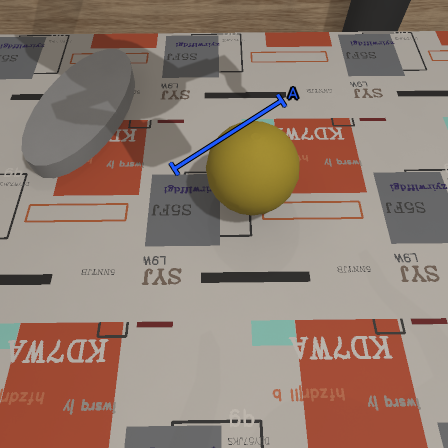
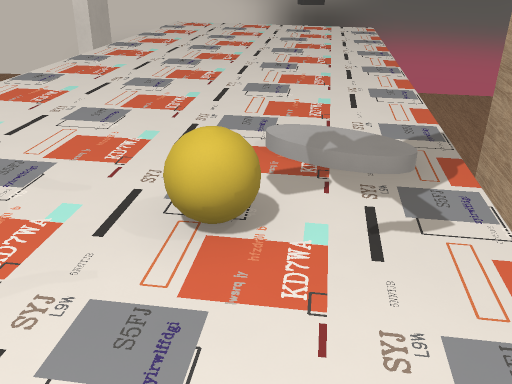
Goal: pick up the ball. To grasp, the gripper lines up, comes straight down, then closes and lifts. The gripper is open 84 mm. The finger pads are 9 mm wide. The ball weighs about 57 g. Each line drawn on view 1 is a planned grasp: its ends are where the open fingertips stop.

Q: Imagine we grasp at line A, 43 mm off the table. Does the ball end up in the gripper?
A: No.

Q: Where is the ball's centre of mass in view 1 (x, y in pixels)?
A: (252, 168)
